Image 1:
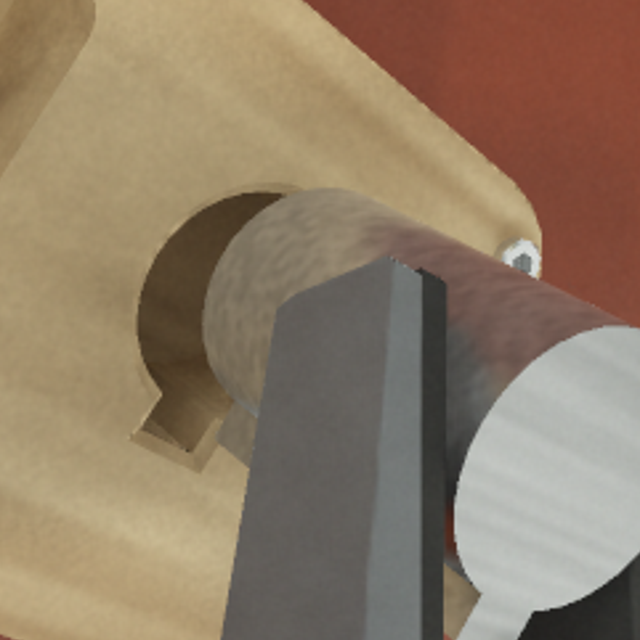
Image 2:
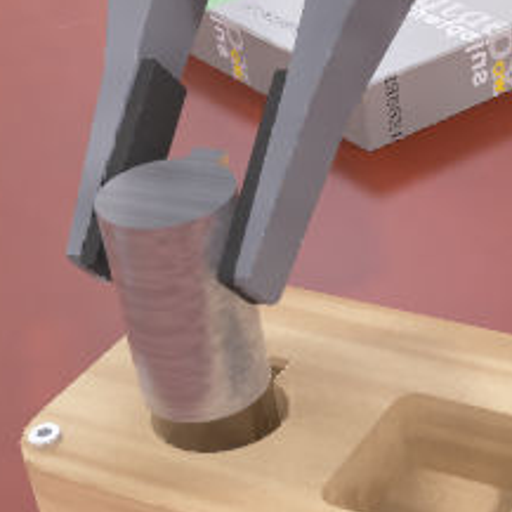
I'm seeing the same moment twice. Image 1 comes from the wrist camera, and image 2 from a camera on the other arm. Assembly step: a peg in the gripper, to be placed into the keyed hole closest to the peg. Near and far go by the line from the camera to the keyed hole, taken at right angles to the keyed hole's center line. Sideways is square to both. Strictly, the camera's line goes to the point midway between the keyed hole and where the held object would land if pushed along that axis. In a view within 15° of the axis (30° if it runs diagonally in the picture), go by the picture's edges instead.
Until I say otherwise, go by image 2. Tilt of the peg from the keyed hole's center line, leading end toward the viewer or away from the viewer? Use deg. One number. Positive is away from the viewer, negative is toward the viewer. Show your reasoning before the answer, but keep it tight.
Leading end at (206, 382)
30 mm back along its center line: (166, 194)
If it were straight, that would be at (166, 194)
The difference has a component of 0.0 px away from the viewer
At about 3.7 px/mm, that's 0.0 / 3.7 = 0.0 mm
Its rear end leans asin(0.0 / 30) = 0° that way
Answer: 0
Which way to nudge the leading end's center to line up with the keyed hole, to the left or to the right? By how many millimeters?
1.6 mm right
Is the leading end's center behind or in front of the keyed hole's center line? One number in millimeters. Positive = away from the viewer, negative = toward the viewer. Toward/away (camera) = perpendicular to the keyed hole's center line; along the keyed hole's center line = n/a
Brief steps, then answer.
Image 2: leading end at (206, 382), keyed hole at (222, 406)
Image 1: leading end at (315, 307), keyed hole at (256, 313)
Let g be the gap along the axis, d the offset away from image 2's camera, and s the offset to the right in image 2
s ≈ -1.6 mm
In image 2 it looks 3.8 mm out along the axis: 0.81 g + 0.59 d = 3.8
In image 1 it looks -2.8 mm across the axis (down is positive): 0.73 d + 0.68 s = -2.8
Solving: g = 6.4 mm, d = -2.3 mm
Answer: -2.3
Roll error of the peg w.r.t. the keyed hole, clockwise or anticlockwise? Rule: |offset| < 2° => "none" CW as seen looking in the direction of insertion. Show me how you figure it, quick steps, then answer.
Across its leading end, its midline runs from (150, 371) to (263, 392)
Matched to the keyed hole, that would run from (153, 368) to (260, 395)
So it's rolled about 5° anticlockwise
Answer: Anticlockwise
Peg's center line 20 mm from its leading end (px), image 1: (475, 407)
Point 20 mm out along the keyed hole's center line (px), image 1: (399, 409)
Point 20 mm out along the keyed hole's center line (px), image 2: (198, 290)
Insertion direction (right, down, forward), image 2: [0.07, 0.83, 0.56]
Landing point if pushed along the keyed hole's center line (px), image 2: (214, 418)
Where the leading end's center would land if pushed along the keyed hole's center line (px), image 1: (272, 280)
